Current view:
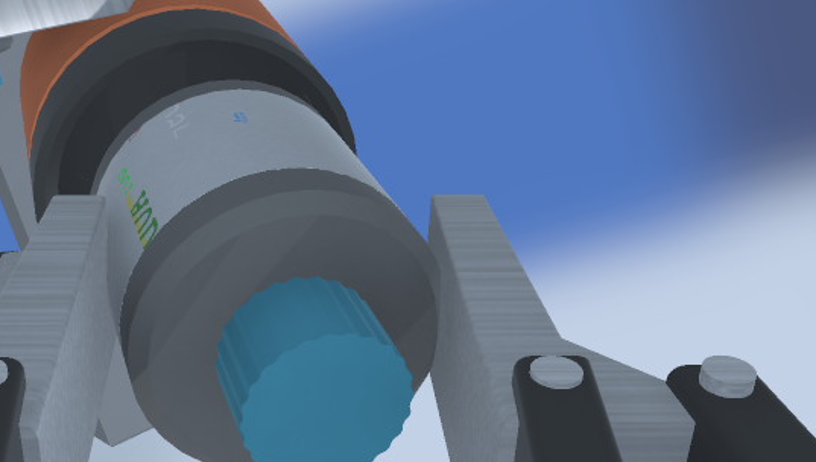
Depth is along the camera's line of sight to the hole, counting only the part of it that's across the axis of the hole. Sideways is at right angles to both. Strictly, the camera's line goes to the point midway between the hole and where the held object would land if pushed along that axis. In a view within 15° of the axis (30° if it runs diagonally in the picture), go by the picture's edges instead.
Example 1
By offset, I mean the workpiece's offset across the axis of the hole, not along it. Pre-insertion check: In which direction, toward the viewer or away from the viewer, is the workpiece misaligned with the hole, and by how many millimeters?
Away from the viewer, 1.9 mm
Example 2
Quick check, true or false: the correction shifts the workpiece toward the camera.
True
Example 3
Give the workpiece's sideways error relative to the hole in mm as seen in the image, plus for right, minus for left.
+1.8 mm
